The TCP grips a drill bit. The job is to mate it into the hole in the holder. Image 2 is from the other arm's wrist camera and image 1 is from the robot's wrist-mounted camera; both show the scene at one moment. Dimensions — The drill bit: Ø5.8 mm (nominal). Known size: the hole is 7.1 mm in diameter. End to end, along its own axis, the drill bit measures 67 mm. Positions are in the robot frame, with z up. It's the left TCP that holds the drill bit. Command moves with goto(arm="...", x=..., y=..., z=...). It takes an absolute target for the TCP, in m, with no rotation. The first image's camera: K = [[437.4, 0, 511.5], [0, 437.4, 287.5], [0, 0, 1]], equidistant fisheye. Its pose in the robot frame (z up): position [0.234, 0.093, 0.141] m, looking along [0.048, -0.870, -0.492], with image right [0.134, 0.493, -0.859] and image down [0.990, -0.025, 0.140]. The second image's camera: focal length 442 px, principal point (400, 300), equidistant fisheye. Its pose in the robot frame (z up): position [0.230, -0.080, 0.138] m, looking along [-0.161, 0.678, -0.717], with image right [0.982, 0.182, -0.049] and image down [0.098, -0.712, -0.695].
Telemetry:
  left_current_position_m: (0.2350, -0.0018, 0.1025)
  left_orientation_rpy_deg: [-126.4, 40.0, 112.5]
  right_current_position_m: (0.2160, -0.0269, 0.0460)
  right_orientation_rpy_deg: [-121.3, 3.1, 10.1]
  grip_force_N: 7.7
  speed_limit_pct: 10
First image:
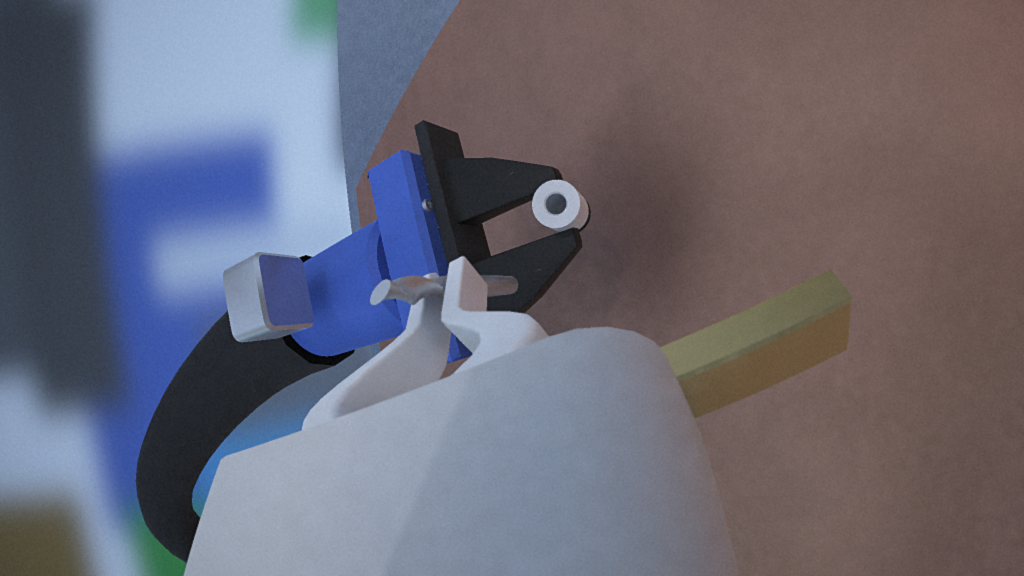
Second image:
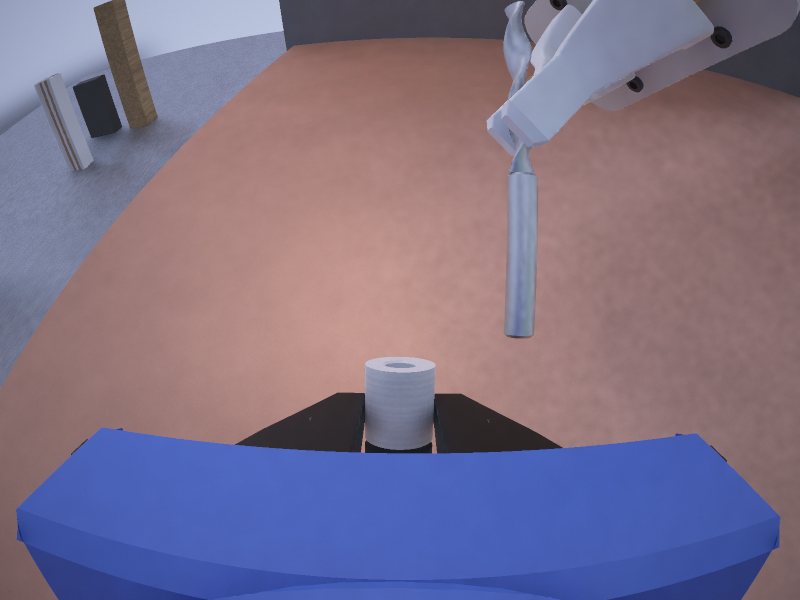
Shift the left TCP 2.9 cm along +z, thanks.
goto(arm="left", x=0.2350, y=-0.0018, z=0.1315)

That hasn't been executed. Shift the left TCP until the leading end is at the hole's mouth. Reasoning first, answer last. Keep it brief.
Now at (0.2350, -0.0018, 0.1025)
Move by (-0.0242, 0.0040, -0.0188)
x: 0.2350 - 0.0242 = 0.2108
y: -0.0018 + 0.0040 = 0.0022
z: 0.1025 - 0.0188 = 0.0837
Answer: goto(arm="left", x=0.2108, y=0.0022, z=0.0837)
